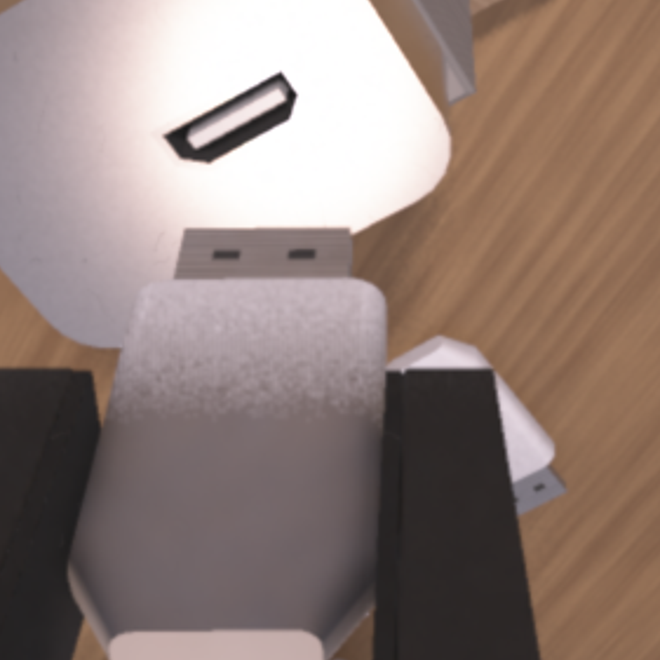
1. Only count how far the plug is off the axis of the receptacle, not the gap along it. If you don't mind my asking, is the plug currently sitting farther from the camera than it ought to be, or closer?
closer
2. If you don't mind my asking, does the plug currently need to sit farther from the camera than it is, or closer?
farther
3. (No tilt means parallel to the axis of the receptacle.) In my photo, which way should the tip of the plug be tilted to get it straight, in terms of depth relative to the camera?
Away from the camera
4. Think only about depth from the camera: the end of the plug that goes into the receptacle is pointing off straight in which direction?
Toward the camera
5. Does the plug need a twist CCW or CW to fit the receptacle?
It needs a 30° twist CCW.
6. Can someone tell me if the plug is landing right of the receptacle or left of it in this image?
It's landing right of it.
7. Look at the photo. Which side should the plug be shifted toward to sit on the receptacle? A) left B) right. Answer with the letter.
A
